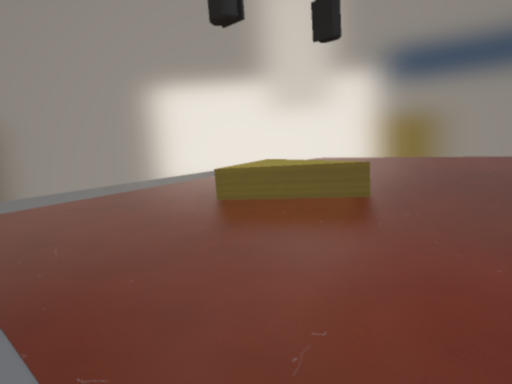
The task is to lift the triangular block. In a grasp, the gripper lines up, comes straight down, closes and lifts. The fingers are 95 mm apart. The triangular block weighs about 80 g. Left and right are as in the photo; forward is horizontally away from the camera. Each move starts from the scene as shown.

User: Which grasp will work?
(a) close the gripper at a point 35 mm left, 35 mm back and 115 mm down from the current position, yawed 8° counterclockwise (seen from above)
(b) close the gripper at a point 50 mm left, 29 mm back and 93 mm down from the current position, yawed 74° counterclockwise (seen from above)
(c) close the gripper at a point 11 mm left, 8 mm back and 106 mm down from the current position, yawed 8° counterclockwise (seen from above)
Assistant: (c)

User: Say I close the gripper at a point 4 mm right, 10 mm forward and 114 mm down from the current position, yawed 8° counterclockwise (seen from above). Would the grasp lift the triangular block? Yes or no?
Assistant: No

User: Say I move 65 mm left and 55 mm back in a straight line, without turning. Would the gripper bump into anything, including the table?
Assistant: No.

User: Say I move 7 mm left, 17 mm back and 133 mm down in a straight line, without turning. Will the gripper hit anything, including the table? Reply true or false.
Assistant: true
